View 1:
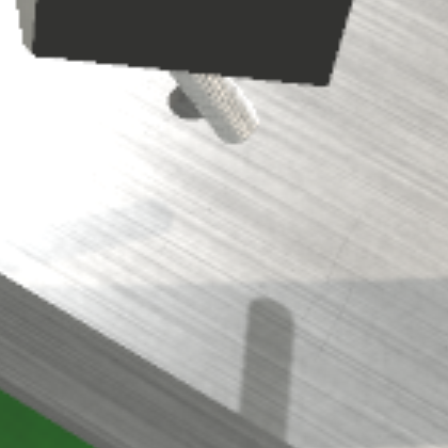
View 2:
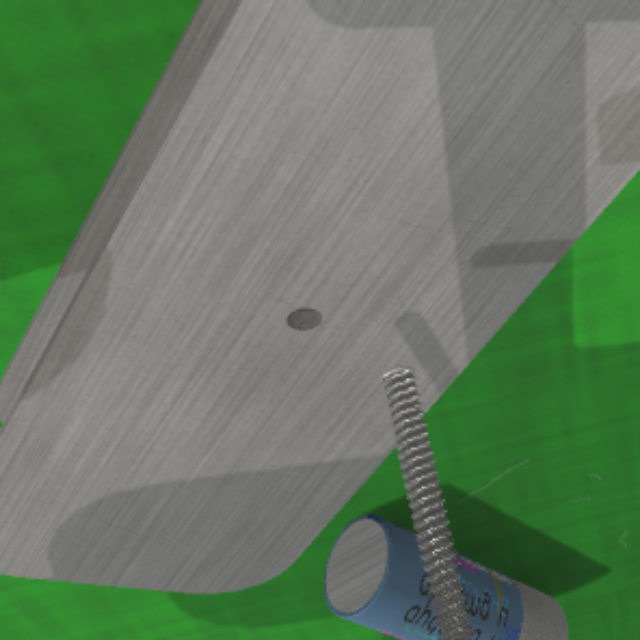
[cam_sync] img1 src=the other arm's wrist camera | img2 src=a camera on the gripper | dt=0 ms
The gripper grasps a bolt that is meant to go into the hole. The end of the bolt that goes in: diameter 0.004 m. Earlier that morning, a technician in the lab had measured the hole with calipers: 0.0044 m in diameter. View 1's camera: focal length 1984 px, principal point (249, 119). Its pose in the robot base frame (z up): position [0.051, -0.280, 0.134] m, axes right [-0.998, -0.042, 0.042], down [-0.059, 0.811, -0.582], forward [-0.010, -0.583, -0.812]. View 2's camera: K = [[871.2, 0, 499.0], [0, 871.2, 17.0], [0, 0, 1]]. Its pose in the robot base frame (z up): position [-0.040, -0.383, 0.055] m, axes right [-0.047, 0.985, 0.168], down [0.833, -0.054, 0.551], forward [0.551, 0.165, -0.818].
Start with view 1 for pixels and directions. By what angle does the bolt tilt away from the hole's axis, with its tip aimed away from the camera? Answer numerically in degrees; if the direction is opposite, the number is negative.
9
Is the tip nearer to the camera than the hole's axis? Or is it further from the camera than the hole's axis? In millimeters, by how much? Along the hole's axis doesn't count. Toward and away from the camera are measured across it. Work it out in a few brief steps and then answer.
View 1: tip at (237, 124), hole at (191, 101)
View 2: tip at (396, 371), hole at (304, 319)
Let g be the gap along the axis, d the offset away from view 1's camera, and s the offset to the right in view 1
s ≈ 4.3 mm
In view 1 it looks -1.9 mm out along the axis: 0.59 g + 0.81 d - 0.02 s = -1.9
In view 2 it looks 6.2 mm out along the axis: 0.79 g + 0.06 d - 0.61 s = 6.2
Solving: g = 12.0 mm, d = -11.0 mm
Final answer: nearer, 11.0 mm
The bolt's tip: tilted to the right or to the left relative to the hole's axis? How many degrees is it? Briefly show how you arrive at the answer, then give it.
Tip at (237, 124)
10 mm back along its center line: (198, 72)
If it were straight, that would be at (241, 54)
The difference has a component of 42.5 px to the left
At about 12.14 px/mm, that's 42.5 / 12.14 = 3.5 mm
Its rear end leans asin(3.5 / 10) = 20° that way, so its tip points to the right
Final answer: right, 20°
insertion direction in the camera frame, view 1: [-0.04, 0.58, 0.81]
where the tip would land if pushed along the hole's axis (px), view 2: (390, 287)
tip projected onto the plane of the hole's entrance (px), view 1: (232, 200)
